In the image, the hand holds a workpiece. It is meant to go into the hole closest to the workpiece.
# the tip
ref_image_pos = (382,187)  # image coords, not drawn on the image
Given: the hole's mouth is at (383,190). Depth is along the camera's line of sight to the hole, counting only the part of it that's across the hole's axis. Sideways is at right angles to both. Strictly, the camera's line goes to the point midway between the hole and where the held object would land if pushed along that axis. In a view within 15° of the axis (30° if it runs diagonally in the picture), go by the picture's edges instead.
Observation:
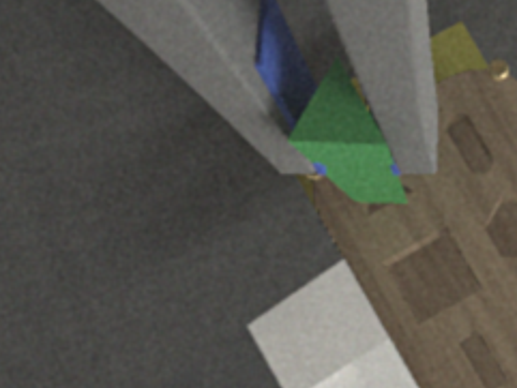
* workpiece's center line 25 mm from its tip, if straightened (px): (368,156)
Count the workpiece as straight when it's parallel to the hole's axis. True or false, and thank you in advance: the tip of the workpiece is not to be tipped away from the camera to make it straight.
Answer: True
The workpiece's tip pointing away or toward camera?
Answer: away
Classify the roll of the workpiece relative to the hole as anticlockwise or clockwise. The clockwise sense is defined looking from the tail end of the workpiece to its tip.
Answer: clockwise
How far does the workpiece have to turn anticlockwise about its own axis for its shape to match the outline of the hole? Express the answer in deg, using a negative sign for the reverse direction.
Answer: 31
